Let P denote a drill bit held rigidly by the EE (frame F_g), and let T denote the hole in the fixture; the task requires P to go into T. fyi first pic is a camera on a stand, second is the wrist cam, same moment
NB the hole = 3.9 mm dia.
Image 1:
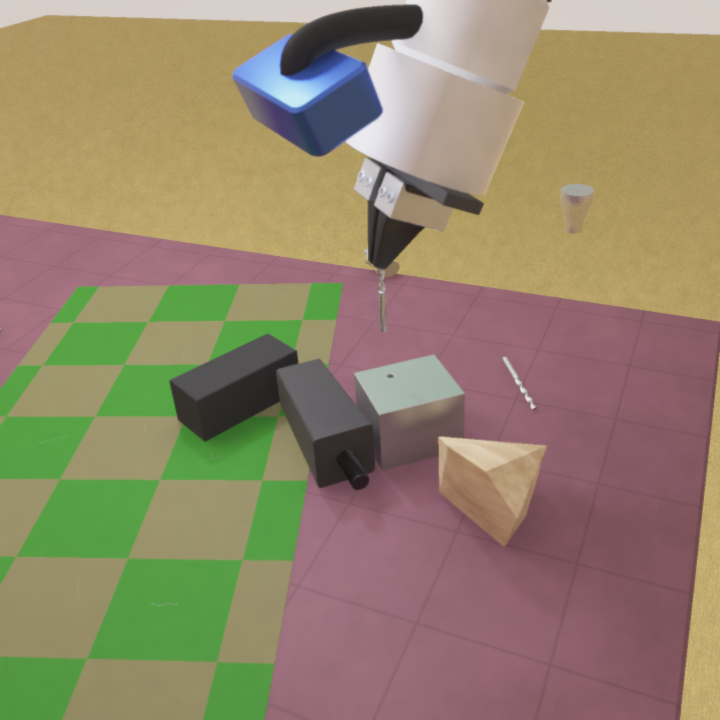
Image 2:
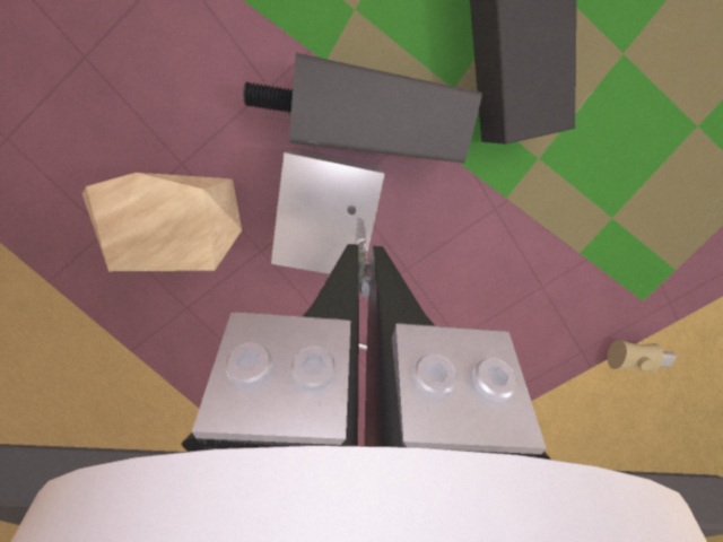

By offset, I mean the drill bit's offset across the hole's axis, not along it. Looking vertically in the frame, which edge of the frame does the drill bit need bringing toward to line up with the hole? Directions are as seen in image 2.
The bottom edge
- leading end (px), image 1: (383, 331)
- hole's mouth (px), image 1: (390, 375)
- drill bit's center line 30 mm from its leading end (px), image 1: (381, 280)
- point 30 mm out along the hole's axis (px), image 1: (388, 328)
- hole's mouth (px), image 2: (351, 210)
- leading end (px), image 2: (359, 222)
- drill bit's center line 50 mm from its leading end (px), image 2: (364, 281)
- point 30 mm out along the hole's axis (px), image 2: (351, 229)
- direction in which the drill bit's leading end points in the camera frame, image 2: [-0.03, -0.36, 0.93]
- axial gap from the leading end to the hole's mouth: 2.76 cm
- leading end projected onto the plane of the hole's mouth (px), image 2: (357, 206)
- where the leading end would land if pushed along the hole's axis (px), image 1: (385, 374)
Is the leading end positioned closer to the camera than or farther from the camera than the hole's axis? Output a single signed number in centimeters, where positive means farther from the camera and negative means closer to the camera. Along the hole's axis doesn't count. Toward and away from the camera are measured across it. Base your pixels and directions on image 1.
0.13
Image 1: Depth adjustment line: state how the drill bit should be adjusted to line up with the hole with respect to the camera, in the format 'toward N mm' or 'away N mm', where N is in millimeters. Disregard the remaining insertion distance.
toward 1.3 mm
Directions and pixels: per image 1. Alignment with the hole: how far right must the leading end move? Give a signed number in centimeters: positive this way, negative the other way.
0.27
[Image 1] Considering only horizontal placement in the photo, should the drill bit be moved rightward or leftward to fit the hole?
It should be moved rightward.
